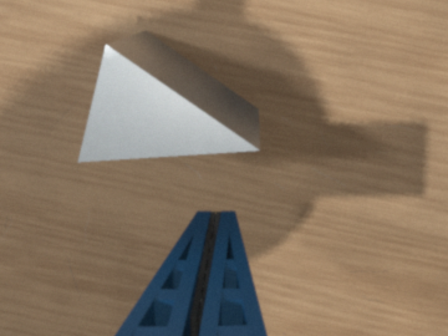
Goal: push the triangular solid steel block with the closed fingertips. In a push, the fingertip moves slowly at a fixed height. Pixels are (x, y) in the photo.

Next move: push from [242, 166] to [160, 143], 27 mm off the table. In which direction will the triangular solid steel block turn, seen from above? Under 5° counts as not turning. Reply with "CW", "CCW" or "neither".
neither
